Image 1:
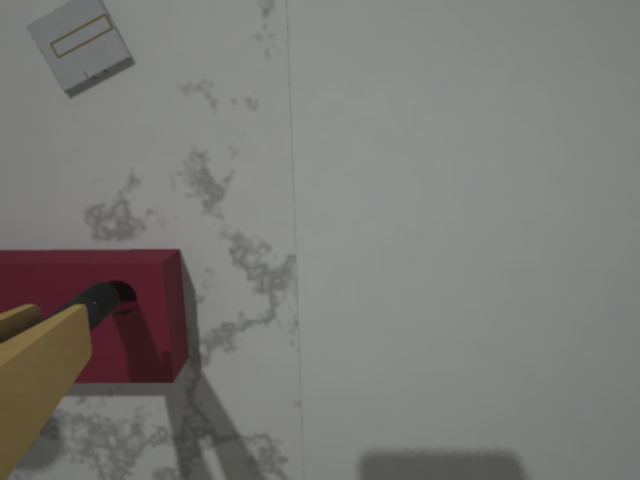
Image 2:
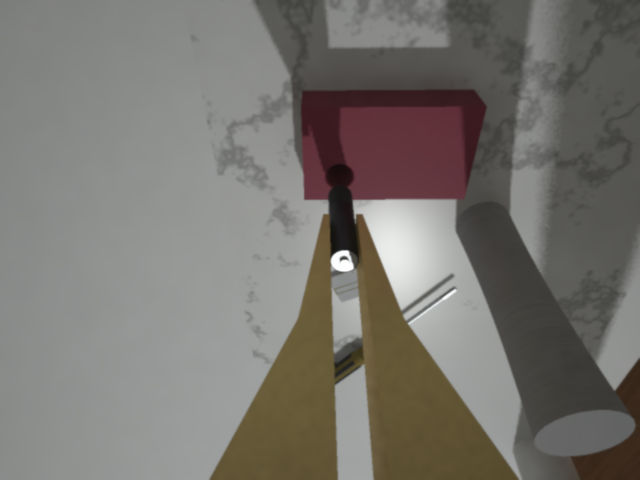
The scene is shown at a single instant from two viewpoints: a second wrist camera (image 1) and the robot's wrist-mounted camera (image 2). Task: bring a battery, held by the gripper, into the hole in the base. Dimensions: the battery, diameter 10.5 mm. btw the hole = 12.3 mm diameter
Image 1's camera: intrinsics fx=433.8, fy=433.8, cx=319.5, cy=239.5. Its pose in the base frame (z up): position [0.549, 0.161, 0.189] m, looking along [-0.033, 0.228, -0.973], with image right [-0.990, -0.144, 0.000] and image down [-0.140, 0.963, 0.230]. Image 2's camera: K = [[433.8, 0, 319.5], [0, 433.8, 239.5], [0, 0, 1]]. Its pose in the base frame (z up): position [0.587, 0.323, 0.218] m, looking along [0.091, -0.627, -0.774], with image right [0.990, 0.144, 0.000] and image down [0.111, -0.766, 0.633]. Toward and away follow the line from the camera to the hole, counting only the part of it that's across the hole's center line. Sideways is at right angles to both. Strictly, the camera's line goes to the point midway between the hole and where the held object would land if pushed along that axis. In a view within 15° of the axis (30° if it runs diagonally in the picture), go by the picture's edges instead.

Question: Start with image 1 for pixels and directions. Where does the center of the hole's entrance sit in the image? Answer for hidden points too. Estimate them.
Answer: (118, 298)
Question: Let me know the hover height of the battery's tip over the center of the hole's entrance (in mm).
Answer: 9.2 mm
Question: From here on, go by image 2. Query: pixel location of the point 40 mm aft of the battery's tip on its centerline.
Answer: (344, 254)
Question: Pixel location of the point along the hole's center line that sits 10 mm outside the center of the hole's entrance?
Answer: (340, 188)
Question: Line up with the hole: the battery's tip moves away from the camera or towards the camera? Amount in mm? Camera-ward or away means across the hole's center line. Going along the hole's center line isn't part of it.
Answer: towards, 3.9 mm
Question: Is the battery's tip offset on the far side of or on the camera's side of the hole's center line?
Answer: far side
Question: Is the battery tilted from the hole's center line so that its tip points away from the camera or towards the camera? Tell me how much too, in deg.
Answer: away, 1°
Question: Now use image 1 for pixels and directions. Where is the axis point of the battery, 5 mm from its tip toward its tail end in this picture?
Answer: (95, 303)
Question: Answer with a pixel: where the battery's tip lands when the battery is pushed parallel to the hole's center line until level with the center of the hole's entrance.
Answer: (116, 287)
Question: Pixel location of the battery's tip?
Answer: (103, 297)
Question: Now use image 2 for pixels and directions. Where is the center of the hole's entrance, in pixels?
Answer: (339, 176)
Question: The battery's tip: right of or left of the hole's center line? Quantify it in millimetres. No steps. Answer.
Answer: left, 0.3 mm
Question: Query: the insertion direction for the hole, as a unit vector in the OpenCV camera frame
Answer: [0.00, -0.63, 0.77]
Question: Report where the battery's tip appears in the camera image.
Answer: (340, 195)
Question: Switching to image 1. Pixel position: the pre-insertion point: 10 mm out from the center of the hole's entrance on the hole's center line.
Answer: (103, 309)
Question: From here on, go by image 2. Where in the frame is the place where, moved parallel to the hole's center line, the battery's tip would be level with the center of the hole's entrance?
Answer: (339, 184)
